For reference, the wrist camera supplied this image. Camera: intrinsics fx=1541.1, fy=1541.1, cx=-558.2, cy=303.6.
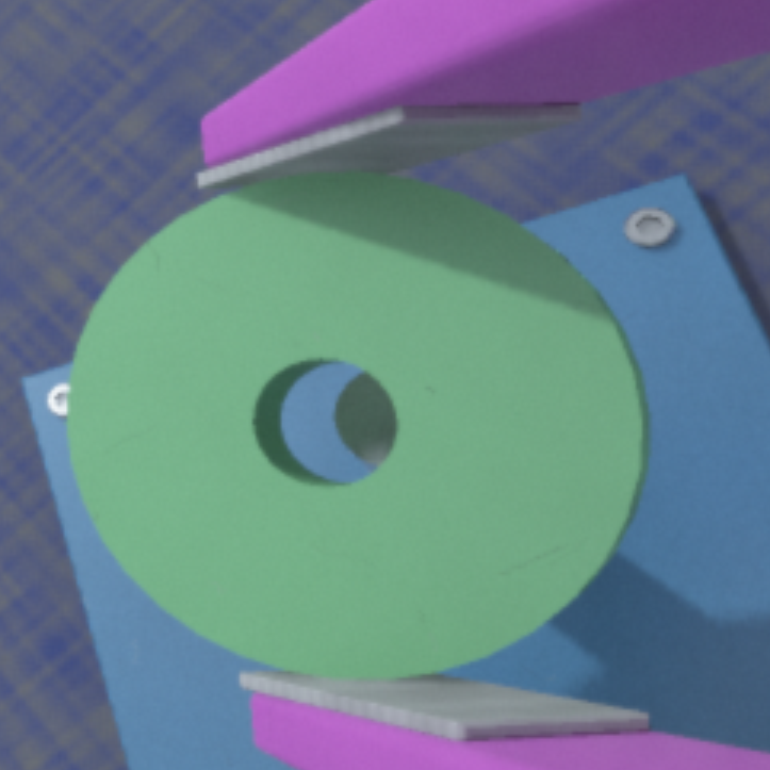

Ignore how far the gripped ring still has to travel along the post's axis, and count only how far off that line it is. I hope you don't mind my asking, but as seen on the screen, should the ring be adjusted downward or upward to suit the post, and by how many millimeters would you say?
Upward, 3.1 mm
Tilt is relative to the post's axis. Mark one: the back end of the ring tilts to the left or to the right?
left
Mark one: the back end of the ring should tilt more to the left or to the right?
right
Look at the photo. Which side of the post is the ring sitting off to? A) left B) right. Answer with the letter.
A
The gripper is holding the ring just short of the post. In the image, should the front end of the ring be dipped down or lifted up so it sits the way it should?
down
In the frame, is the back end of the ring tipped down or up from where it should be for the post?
down
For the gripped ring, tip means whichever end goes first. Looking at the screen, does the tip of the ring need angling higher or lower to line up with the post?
Lower
